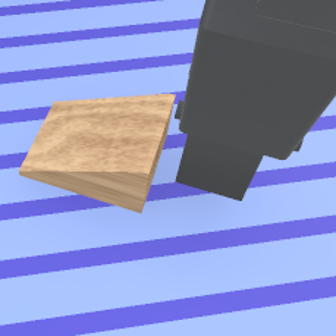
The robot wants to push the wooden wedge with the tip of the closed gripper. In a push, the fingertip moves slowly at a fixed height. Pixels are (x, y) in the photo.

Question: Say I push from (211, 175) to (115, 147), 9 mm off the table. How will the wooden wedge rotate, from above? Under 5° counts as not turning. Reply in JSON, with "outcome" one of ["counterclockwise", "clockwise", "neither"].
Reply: {"outcome": "neither"}
